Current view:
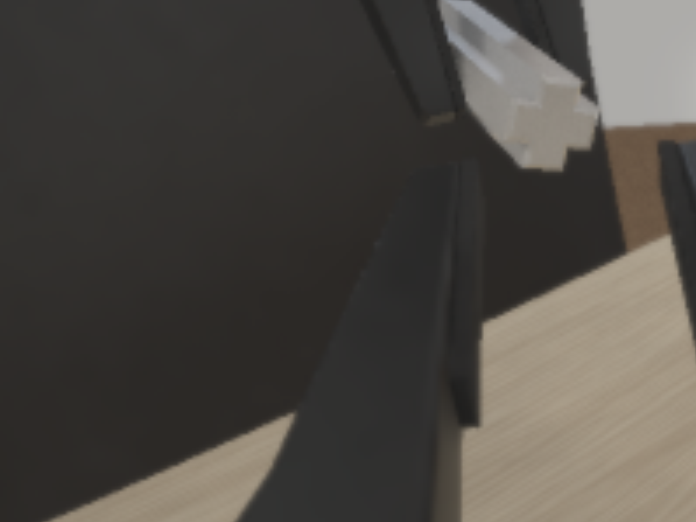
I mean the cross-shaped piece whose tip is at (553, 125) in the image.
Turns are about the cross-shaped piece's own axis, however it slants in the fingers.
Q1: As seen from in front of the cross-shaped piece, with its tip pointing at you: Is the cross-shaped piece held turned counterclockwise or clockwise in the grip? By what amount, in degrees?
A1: clockwise, 20 deg

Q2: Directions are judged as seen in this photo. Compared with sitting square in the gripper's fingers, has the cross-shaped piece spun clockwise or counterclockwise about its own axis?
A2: clockwise

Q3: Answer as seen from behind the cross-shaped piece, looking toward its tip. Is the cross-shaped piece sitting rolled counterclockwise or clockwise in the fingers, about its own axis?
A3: counterclockwise

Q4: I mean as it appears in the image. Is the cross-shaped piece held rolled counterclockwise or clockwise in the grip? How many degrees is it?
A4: clockwise, 20 deg
